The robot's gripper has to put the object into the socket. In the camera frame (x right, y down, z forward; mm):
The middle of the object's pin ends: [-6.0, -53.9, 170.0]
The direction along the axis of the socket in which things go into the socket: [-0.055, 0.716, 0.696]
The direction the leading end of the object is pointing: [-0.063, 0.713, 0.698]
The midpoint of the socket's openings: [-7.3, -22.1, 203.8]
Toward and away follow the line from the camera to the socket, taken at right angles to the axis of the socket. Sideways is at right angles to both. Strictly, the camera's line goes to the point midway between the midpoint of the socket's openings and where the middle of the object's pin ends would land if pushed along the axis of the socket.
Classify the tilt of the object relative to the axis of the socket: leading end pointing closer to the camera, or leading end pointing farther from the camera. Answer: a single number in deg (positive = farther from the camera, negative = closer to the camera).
0
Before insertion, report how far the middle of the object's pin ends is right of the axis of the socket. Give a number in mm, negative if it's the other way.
-1
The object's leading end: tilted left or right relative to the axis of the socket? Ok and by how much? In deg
0°
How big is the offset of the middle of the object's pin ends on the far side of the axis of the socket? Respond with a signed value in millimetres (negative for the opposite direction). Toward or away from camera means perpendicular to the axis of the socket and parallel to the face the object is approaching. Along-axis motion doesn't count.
-2
